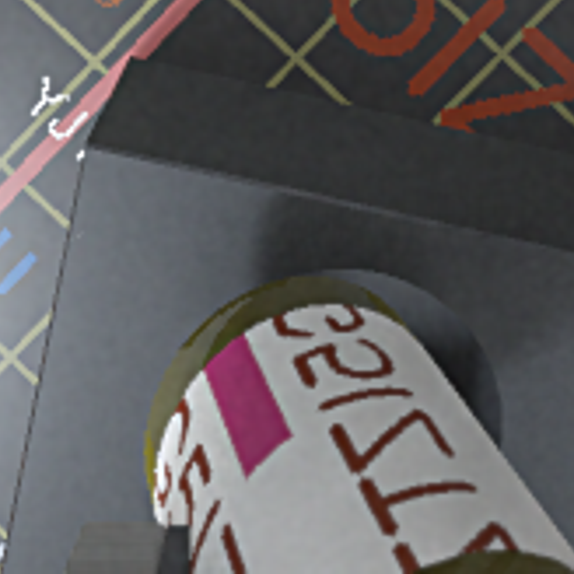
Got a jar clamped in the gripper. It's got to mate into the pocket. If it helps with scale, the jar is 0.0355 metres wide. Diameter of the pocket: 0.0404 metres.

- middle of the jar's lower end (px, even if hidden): x=285, y=412
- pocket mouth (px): x=347, y=419
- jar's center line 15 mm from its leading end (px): x=327, y=499
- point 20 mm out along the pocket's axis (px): x=350, y=541
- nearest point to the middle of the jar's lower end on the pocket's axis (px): x=348, y=473
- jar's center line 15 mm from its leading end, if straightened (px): x=279, y=506
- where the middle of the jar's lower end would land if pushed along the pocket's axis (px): x=288, y=362

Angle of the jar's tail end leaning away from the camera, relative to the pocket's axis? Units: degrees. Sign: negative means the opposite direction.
-1

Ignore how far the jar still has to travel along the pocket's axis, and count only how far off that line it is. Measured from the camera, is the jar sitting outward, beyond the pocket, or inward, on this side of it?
Inward

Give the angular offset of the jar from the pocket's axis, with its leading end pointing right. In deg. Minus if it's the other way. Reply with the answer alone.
-20

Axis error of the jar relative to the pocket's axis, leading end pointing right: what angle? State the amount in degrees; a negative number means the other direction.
-20
